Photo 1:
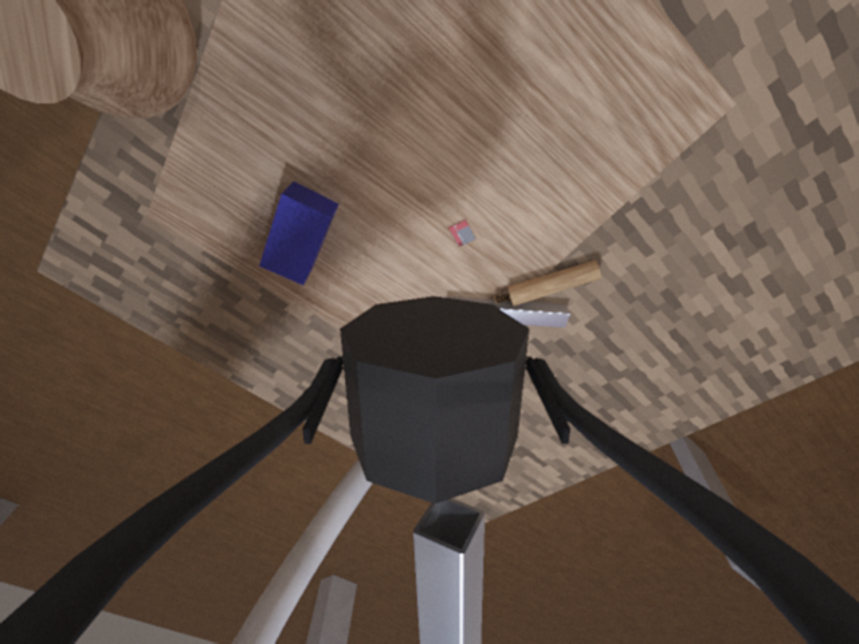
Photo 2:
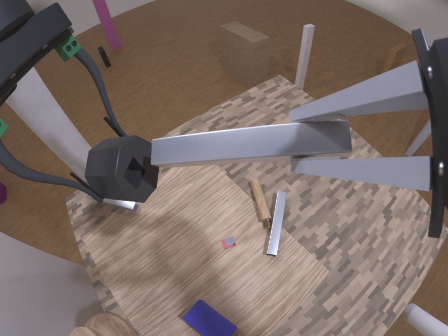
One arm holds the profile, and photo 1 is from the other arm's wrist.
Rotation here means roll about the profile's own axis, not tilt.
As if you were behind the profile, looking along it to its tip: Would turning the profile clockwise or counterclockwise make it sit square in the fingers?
counterclockwise
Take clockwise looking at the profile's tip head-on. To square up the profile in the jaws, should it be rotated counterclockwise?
no
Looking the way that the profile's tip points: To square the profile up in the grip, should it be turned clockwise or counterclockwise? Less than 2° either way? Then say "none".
counterclockwise
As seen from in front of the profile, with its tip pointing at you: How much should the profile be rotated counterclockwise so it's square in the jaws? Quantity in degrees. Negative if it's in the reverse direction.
-7
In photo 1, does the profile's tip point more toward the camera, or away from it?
toward
